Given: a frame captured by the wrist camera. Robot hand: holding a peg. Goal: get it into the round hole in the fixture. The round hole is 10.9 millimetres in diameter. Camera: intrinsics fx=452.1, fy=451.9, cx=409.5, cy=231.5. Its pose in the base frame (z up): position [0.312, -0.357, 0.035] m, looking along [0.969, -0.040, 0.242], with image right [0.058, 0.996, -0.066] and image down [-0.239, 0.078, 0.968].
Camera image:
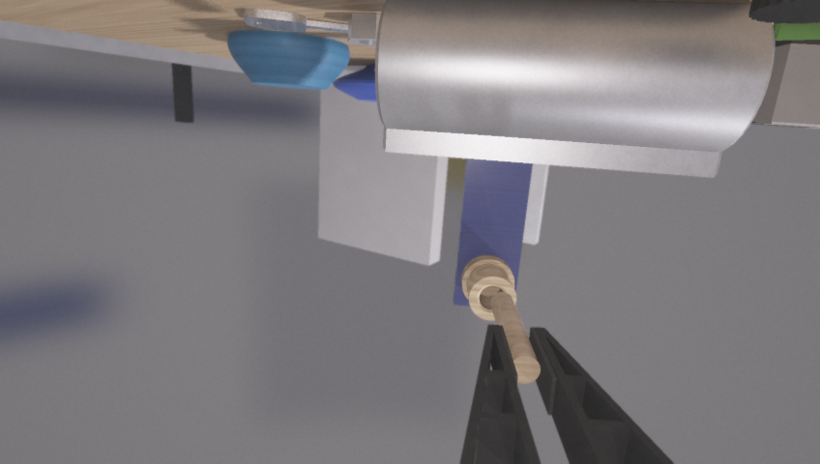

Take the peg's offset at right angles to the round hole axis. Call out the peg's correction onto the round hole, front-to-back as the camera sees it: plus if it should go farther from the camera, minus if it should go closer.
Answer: +3 mm
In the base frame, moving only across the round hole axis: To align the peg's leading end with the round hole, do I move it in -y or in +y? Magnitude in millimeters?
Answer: -y, 2 mm
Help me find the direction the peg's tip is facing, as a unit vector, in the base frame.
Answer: [1.00, 0.01, 0.00]
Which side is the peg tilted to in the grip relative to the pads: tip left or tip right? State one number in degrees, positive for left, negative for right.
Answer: 0
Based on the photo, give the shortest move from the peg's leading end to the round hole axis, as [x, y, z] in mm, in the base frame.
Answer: [0.0, -1.6, 4.1]
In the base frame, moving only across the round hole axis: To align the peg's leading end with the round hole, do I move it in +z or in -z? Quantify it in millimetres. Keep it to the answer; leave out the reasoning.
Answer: +z, 4 mm
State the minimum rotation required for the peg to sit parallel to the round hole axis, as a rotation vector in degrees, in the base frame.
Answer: [0, 0, 0]
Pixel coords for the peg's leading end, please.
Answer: [501, 302]
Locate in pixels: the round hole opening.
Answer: [492, 298]
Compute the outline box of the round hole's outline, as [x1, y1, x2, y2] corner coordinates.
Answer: [479, 286, 505, 311]
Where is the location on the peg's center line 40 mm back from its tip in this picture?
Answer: [519, 354]
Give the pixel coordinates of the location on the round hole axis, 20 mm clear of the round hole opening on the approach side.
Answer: [498, 319]
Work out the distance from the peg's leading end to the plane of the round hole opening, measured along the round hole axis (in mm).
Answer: 13 mm
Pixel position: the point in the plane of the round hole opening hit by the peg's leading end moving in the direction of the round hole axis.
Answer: [497, 289]
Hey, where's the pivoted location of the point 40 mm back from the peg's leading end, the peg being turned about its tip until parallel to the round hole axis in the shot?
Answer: [519, 354]
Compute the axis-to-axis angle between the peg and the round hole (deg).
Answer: 0°
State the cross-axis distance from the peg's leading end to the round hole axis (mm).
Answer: 4 mm
